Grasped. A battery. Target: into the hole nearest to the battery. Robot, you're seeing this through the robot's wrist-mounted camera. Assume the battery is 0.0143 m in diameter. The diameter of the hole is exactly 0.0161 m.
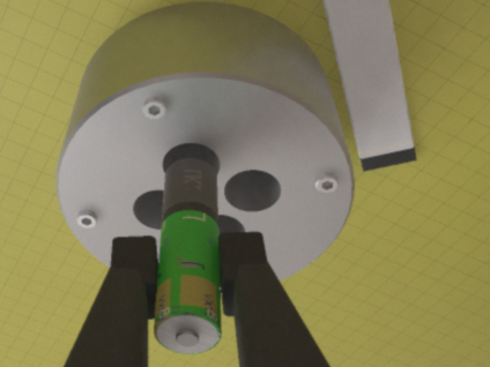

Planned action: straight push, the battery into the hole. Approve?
Yes. It's lined up and straight, so guide it straight in.
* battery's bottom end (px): (190,177)
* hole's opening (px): (191,165)
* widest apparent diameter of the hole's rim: 58 px
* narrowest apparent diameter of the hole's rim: 44 px
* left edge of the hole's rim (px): (162,164)
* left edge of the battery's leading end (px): (164,176)
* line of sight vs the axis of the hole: 40°
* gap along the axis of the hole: 4.7 mm
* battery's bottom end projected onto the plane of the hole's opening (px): (191,166)
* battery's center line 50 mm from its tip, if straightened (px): (186,334)
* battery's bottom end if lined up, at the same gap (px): (190,176)
